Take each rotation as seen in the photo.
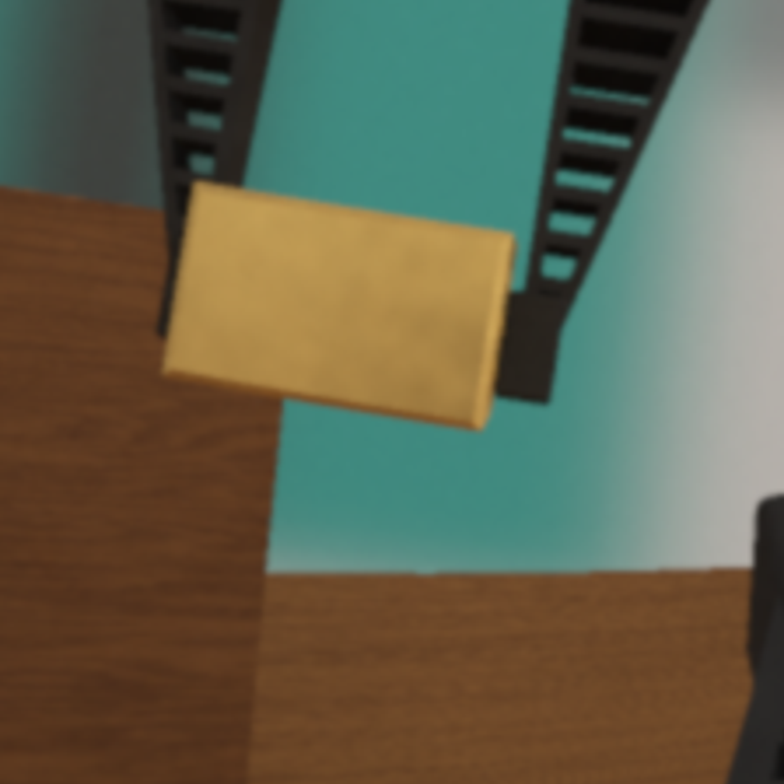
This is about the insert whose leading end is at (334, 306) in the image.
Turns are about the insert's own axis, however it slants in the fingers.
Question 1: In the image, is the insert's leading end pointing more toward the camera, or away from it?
Toward
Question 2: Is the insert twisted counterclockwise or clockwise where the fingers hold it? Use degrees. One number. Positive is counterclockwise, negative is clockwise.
0
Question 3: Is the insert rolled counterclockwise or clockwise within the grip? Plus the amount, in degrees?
0°
